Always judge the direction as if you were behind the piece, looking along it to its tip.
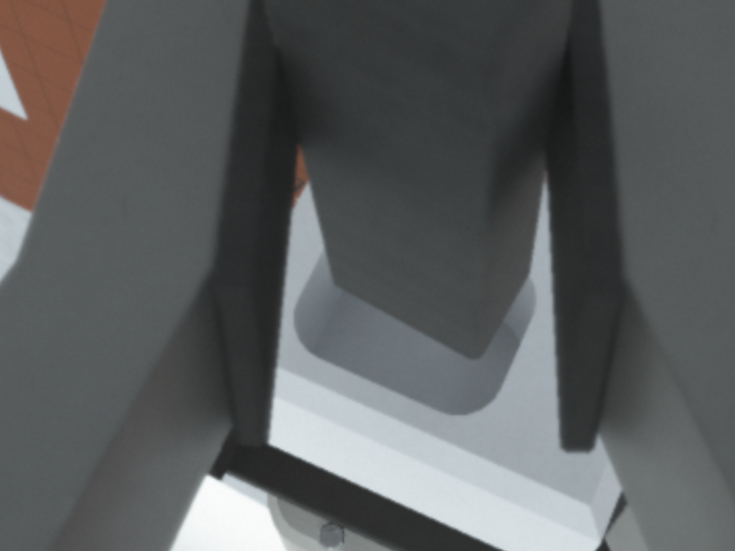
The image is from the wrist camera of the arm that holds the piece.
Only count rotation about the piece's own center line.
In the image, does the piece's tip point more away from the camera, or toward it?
Away

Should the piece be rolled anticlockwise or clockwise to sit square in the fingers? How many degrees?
28.6° anticlockwise
